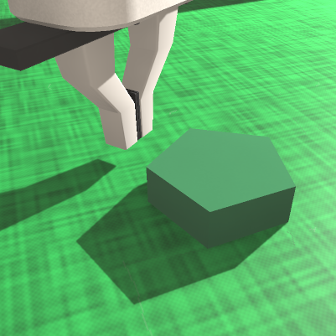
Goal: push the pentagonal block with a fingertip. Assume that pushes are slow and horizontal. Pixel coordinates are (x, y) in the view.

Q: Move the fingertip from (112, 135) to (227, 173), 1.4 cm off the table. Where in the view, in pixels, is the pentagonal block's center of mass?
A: (220, 180)

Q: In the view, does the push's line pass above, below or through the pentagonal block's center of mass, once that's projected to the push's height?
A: Through it

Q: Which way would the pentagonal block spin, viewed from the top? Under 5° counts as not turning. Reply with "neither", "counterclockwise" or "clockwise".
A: neither
